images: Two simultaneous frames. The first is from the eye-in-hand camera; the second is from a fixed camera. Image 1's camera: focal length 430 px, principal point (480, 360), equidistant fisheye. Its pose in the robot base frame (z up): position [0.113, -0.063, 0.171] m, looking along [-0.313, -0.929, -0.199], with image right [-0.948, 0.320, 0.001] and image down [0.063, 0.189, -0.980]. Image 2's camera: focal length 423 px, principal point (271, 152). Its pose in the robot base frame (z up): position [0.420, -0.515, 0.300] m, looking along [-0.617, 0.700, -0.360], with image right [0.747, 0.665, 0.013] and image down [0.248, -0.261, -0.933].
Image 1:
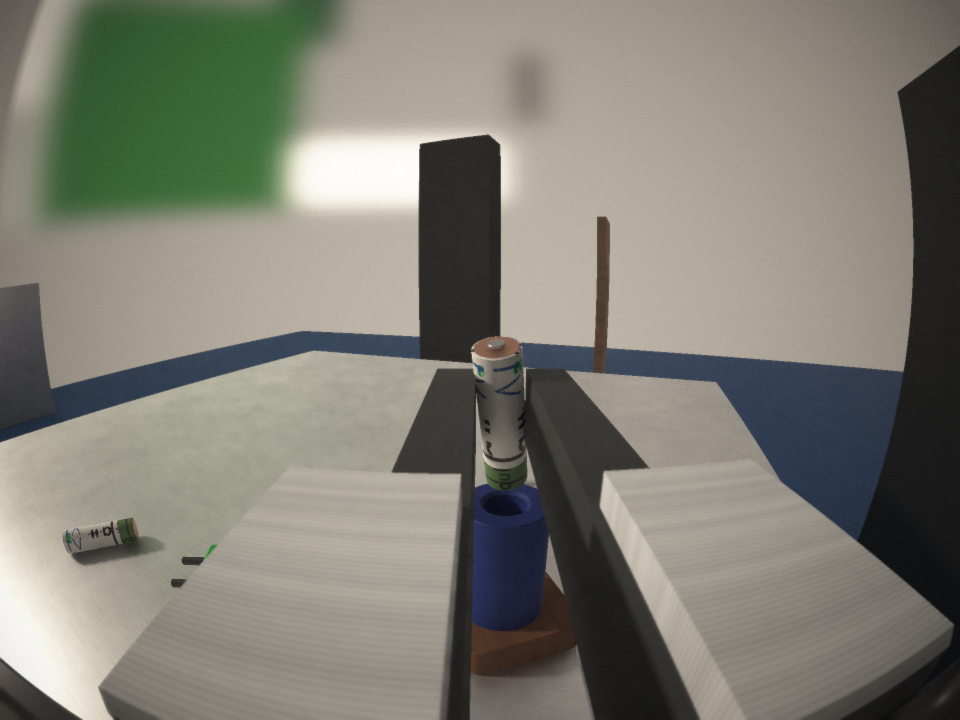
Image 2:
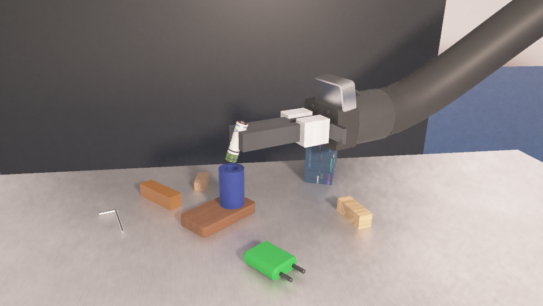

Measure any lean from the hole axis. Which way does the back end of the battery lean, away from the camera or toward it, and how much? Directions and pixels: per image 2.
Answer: Away from the camera, 2 degrees.

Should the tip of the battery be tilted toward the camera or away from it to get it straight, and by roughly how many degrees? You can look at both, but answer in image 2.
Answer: Away from the camera, 2°

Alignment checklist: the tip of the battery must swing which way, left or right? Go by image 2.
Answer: right

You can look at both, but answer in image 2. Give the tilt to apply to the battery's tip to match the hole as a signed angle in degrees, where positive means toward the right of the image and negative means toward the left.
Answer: +18°
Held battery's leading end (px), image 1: (506, 476)
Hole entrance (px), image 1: (505, 502)
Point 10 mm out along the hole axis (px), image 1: (506, 477)
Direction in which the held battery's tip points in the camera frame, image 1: [0.09, 0.88, 0.48]
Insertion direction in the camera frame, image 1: [0.00, 0.98, 0.20]
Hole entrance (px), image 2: (231, 167)
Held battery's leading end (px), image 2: (230, 160)
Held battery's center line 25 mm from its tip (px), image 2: (236, 141)
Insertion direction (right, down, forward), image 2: [-0.01, 0.93, 0.36]
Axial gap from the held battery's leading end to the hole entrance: 10.0 mm
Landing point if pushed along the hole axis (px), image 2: (230, 167)
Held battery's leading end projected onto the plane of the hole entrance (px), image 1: (505, 501)
